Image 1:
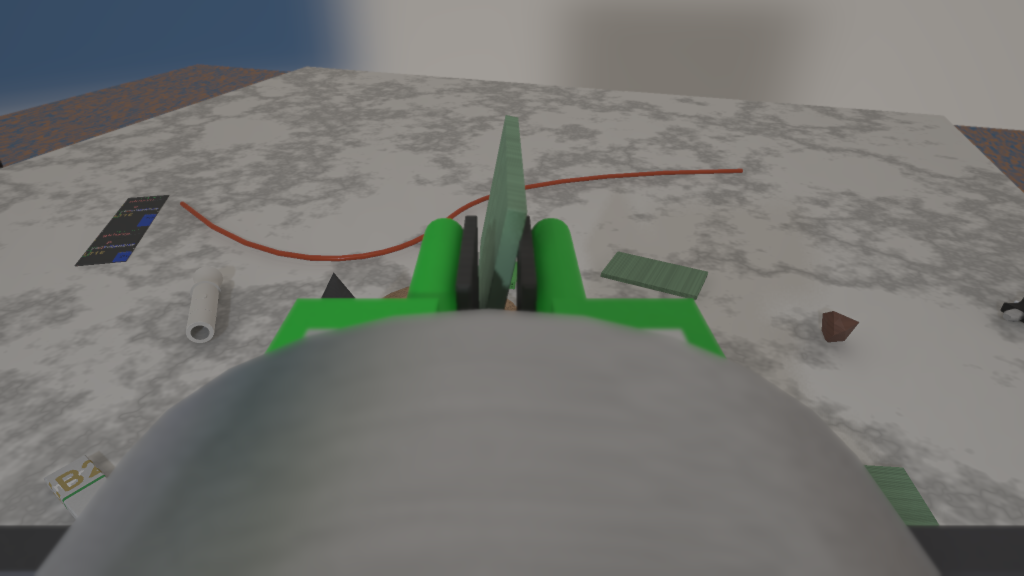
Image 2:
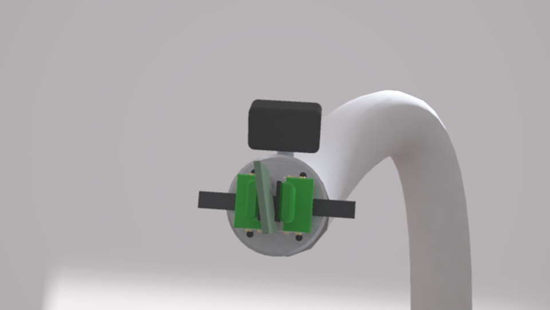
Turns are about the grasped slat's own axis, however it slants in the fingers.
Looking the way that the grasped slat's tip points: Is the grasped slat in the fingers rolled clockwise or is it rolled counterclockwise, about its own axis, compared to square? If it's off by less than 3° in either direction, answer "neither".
Clockwise

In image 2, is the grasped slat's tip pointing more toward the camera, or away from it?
Toward
